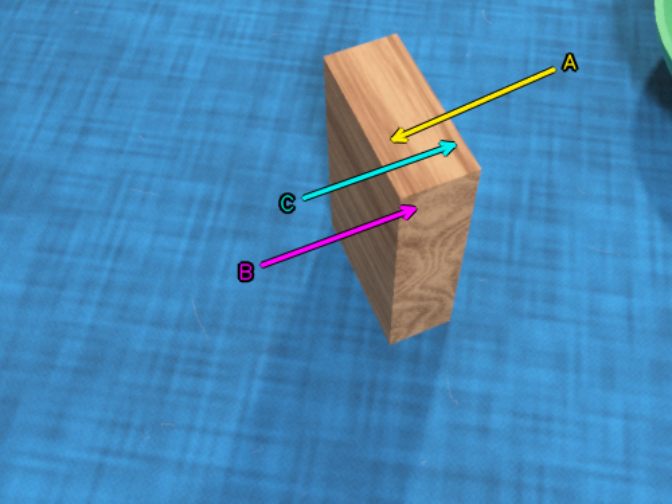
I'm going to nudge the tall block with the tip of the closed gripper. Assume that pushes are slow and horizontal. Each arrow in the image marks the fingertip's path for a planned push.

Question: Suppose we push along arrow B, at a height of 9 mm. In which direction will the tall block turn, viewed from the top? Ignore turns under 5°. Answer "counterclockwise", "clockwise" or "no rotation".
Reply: clockwise
